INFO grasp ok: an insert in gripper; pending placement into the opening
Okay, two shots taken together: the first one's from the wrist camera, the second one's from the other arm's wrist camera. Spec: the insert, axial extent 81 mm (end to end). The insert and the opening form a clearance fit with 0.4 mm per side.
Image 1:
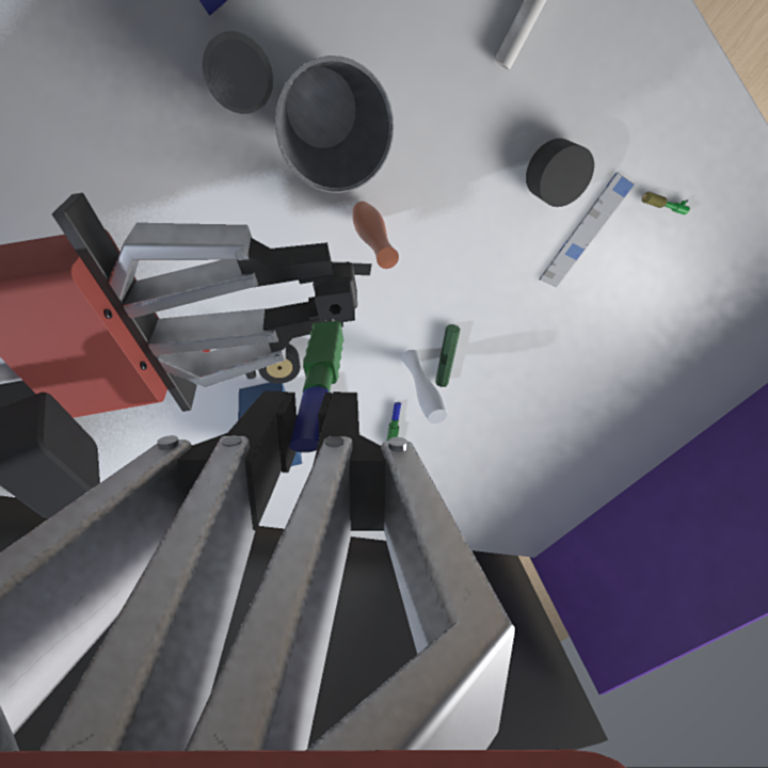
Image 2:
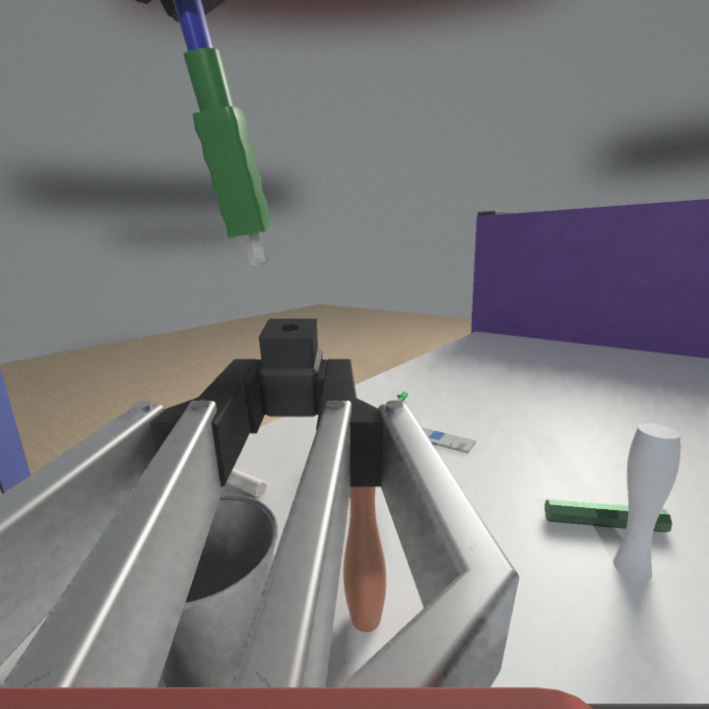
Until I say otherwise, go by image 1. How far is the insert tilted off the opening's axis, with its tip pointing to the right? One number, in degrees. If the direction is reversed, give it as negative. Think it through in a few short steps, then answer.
Tip at (330, 323)
50 mm back along its center line: (317, 387)
If it were straight, that would be at (327, 402)
The difference has a component of 10.5 px to the left
At about 2.71 px/mm, that's 10.5 / 2.71 = 3.9 mm
Its tail end leans asin(3.9 / 50) = 4° that way, so its tip points to the right
Answer: +4

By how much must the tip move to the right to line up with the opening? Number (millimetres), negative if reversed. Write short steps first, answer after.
Tip at (330, 323), opening at (335, 309)
Gap along the axis ≈ 22.2 mm
Pushed straight in, it lands at (331, 296)
Its miss has a component of 4.4 px to the left
Scale that way ≈ 1.99 px/mm
Offset = 4.4 / 1.99 = 2.2 mm
Answer: +2.2

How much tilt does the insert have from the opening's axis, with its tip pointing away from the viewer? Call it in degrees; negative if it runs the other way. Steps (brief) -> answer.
If it were straight, the insert would be seen about 36° from end-on
It's seen about 28° from end-on
Its tail end leans 36 - 28 = 8° toward the viewer, so its tip points away from the viewer
Answer: +8

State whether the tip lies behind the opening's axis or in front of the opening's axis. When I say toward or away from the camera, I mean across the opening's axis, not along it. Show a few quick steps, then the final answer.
Image 1: tip at (330, 323), opening at (335, 309)
Image 2: tip at (259, 262), opening at (289, 327)
Let g be the gap along the axis, d the offset away from image 1's camera, and s the offset to the right in image 1
s ≈ -2.2 mm
In image 1 it looks 6.4 mm out along the axis: 0.57 g + 0.82 d + 0.01 s = 6.4
In image 2 it looks 21.0 mm out along the axis: 0.93 g - 0.14 d + 0.33 s = 21.0
Solving: g = 22.2 mm, d = -7.6 mm
Answer: In front

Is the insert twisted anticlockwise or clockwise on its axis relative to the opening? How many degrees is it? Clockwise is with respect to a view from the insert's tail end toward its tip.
Clockwise, 1°

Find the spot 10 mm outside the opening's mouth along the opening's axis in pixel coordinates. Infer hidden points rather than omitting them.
(335, 320)

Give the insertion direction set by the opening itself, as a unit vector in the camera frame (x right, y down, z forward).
[-0.07, -0.70, 0.71]

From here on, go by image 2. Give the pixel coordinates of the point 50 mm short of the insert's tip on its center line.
(207, 72)

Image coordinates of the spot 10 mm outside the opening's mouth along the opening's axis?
(287, 299)

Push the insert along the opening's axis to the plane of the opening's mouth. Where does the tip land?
(266, 328)

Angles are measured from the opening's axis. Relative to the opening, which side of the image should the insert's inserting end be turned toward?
Left

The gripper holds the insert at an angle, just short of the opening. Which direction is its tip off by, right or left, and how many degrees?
Right, 9 degrees

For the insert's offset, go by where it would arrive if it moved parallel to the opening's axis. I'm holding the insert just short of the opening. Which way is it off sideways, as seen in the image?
Left.
